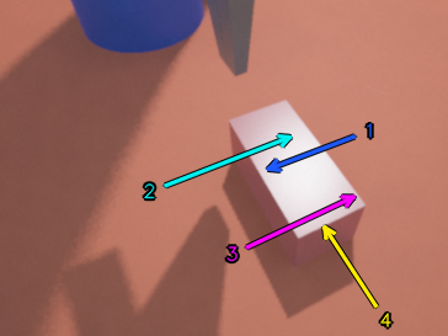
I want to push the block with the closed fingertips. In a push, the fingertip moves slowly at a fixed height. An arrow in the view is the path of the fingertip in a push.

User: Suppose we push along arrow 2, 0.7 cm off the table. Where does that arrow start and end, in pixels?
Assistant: From [165, 185] to [289, 137]

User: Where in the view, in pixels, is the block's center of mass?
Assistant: [289, 177]

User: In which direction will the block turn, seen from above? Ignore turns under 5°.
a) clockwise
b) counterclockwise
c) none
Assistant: a
